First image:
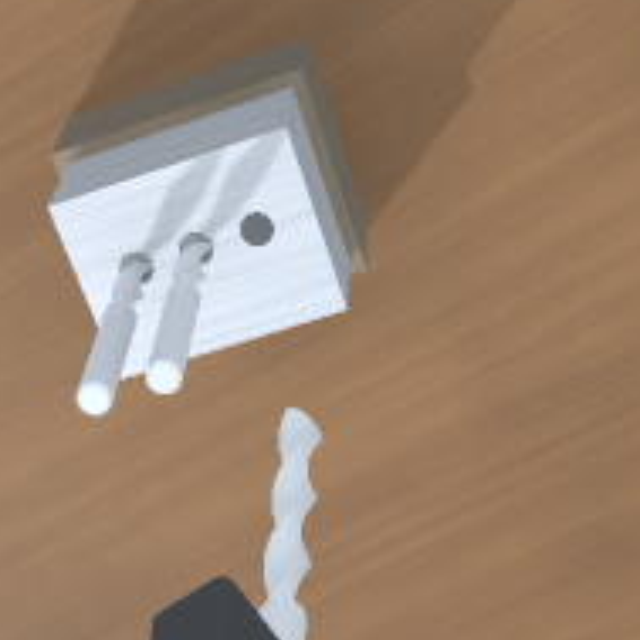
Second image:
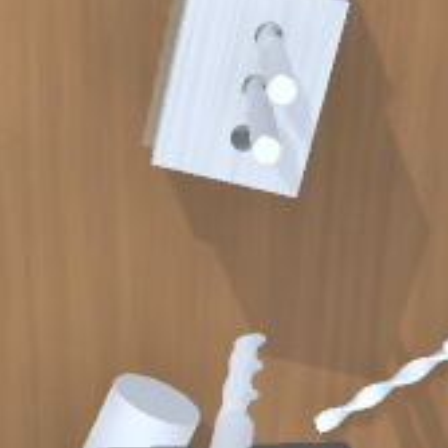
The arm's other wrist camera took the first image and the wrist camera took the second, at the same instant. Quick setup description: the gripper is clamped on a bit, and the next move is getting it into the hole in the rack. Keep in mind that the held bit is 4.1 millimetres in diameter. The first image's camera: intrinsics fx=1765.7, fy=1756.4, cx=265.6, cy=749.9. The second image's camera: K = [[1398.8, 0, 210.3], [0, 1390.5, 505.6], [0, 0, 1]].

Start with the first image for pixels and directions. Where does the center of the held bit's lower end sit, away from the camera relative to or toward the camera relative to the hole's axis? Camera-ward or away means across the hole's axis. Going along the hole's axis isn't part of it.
Toward
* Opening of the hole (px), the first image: (256, 229)
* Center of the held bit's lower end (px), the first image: (302, 422)
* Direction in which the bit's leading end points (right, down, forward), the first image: [0.07, -0.67, 0.74]
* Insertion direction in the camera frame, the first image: [0.06, -0.58, 0.81]
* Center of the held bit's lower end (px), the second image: (250, 341)
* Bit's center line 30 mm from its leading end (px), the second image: (234, 427)
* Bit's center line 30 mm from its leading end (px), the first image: (282, 615)
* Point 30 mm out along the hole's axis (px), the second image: (249, 188)
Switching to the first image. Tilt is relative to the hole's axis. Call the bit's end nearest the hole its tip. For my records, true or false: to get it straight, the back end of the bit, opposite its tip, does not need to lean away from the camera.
True
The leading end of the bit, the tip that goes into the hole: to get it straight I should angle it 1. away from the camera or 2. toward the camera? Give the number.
1
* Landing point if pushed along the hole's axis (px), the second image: (237, 193)
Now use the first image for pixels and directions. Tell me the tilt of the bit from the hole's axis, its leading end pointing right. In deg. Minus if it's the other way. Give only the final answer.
0
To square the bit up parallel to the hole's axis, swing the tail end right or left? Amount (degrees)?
0°
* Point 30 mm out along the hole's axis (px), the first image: (240, 319)
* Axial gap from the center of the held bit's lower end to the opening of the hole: 65.9 mm
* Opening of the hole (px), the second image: (243, 138)
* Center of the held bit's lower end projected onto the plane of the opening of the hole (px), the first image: (322, 197)
